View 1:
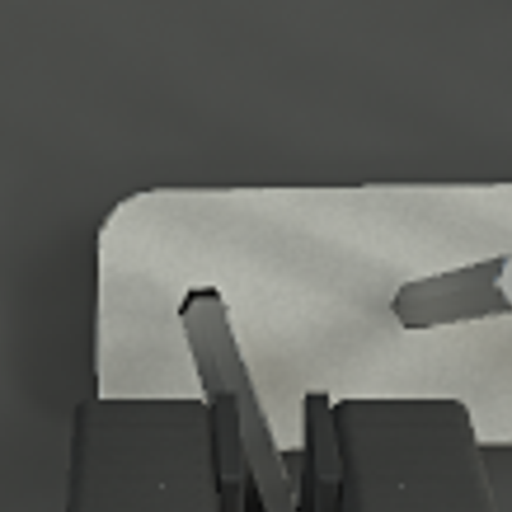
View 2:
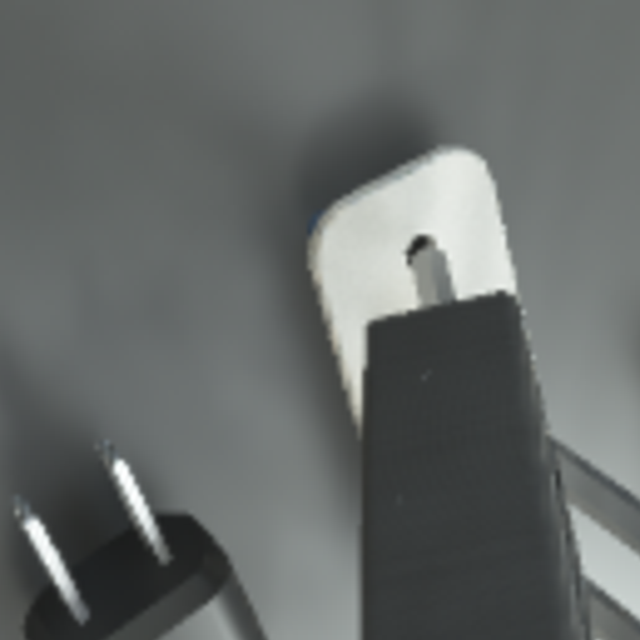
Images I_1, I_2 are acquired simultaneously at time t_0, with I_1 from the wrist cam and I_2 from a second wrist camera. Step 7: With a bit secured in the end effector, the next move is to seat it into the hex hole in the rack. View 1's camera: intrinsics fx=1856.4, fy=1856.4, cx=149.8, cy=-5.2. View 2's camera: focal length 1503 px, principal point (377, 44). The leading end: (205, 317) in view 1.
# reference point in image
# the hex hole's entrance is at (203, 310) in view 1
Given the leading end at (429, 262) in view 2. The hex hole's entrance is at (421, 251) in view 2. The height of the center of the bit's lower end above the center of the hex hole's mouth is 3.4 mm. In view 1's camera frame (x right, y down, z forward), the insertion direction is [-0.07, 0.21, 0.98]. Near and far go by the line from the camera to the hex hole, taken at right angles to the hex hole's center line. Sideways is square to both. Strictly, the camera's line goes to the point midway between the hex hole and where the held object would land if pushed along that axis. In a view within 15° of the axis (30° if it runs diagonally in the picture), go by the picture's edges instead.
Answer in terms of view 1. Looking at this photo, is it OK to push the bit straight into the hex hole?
Not yet. Tilt the bit's back end 4° left and 28° up in the image, pivoting on its leading end. Roll it 2° counterclockwise, as seen from its back end. Move the bit 0.001 m up in the image. Then slide it straight in.
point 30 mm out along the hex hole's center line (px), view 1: (229, 298)
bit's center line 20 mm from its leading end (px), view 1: (232, 398)
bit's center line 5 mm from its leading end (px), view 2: (433, 282)
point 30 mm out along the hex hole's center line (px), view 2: (548, 330)
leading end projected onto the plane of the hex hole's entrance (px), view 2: (416, 254)
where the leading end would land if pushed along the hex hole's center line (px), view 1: (202, 318)

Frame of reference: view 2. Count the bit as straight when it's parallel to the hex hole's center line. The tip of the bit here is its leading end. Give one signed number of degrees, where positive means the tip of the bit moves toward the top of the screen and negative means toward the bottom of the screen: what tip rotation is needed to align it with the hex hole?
-24
